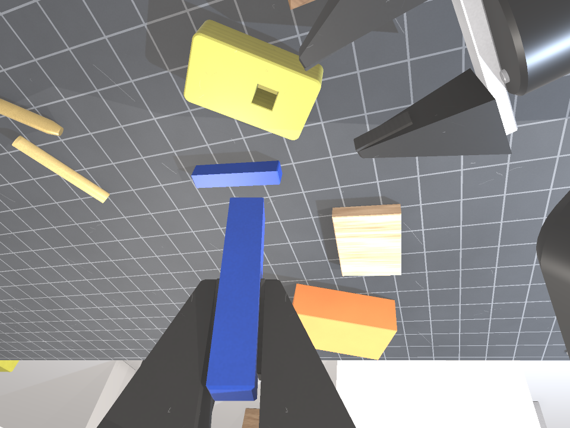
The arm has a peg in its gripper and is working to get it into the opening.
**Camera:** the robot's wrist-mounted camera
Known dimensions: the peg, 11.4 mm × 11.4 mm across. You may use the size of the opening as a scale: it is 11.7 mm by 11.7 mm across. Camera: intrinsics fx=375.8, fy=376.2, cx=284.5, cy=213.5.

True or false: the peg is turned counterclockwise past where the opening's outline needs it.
True
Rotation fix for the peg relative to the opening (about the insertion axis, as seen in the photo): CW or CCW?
CW
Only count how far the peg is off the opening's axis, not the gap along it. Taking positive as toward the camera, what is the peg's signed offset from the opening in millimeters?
+9.5 mm
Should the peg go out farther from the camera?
Yes
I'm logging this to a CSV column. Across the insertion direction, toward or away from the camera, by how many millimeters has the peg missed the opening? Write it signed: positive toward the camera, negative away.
9.5
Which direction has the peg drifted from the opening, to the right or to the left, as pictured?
It has drifted to the right.
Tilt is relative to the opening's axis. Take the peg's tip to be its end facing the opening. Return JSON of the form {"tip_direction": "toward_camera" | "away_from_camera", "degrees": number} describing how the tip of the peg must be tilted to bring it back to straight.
{"tip_direction": "away_from_camera", "degrees": 2}
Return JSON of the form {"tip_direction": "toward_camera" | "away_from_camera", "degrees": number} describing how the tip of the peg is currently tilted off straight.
{"tip_direction": "toward_camera", "degrees": 2}
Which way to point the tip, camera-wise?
Away from the camera.
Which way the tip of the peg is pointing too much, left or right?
It points too much to the left.
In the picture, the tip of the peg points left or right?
left
